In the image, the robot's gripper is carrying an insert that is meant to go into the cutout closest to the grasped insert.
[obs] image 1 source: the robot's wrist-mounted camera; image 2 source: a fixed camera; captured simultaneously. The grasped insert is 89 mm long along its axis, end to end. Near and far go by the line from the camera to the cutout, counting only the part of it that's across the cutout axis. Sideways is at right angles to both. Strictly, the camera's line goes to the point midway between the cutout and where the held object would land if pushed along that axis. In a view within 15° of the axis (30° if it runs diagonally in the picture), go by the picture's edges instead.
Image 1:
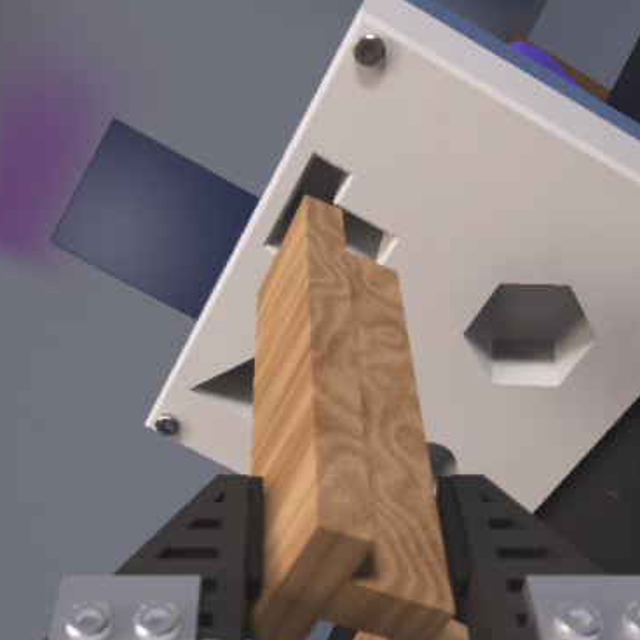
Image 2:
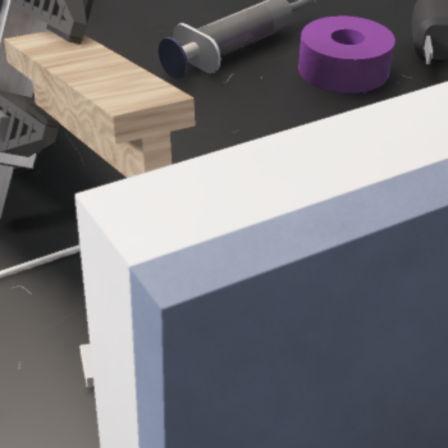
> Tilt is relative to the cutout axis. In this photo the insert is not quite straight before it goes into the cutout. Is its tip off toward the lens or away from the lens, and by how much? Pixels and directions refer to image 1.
Toward the lens, 2°

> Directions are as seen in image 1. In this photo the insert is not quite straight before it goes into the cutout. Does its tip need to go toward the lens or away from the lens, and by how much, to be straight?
Away from the lens, 2°

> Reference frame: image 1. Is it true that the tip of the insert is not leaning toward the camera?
No

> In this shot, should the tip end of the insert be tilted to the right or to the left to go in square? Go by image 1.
It should be tilted to the right.

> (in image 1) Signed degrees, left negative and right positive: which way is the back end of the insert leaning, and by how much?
+11°

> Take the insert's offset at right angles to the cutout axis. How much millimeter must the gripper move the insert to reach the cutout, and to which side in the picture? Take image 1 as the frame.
2 mm to the left

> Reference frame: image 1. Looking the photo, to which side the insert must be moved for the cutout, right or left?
Left

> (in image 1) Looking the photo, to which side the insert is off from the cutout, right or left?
Right

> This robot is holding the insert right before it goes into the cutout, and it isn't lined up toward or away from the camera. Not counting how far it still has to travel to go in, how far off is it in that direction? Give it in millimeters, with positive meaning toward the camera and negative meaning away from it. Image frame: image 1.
+6 mm

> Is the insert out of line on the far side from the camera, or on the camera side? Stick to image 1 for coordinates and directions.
On the camera side, 6 mm.

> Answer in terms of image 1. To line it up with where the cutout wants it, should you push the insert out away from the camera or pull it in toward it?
Push out

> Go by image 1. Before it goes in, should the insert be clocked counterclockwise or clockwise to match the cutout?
clockwise

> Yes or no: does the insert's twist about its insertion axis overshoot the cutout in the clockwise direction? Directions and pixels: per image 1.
No

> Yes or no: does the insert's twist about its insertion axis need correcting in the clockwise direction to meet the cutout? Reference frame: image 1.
Yes
